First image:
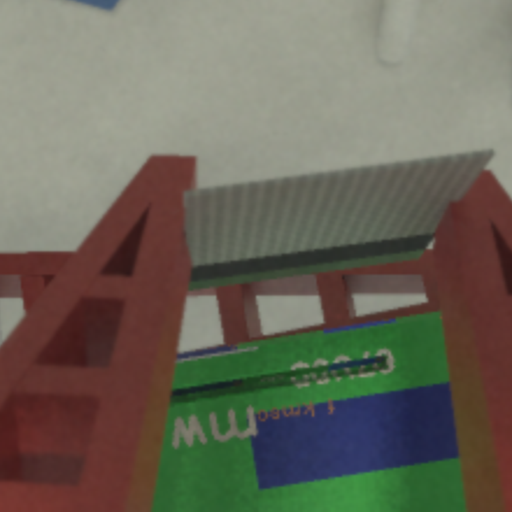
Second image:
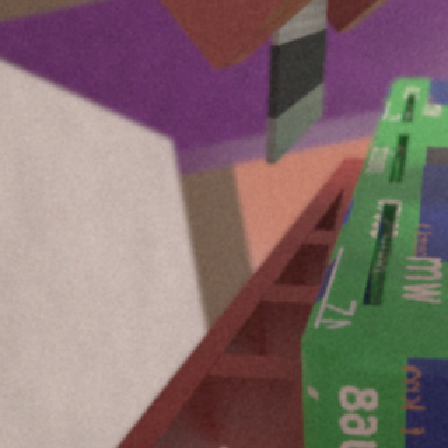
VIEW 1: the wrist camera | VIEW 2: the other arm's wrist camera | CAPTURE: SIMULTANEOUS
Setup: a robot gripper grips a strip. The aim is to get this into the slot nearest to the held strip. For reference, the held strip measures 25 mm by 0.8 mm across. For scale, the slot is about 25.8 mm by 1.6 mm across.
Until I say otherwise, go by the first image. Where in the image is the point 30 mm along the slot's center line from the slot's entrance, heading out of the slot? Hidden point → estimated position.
[275, 309]
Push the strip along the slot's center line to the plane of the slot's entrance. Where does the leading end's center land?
[300, 296]
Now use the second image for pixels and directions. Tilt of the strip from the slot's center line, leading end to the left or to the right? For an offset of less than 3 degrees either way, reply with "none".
left
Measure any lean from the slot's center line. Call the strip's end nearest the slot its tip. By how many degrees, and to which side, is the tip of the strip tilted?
4° to the left
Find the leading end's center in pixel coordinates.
[298, 135]
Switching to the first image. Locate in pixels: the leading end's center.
[302, 271]
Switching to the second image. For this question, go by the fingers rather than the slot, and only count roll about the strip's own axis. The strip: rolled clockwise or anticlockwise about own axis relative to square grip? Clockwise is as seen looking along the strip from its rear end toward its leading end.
anticlockwise
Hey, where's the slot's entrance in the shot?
[382, 244]
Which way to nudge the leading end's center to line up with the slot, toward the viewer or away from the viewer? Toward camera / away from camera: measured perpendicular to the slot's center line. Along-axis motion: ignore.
toward
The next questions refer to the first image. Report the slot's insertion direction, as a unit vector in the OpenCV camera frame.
[0.05, 0.27, 0.96]
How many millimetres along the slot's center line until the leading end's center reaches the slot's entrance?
9.6 mm
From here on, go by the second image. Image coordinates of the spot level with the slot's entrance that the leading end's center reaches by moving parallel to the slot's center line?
[300, 224]
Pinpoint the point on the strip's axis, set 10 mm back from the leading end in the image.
[303, 35]
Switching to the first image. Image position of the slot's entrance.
[273, 379]
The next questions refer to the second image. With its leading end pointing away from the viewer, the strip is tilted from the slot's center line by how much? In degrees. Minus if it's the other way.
-2
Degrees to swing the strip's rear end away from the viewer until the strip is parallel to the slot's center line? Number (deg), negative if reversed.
-2
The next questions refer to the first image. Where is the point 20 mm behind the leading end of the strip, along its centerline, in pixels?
[322, 219]
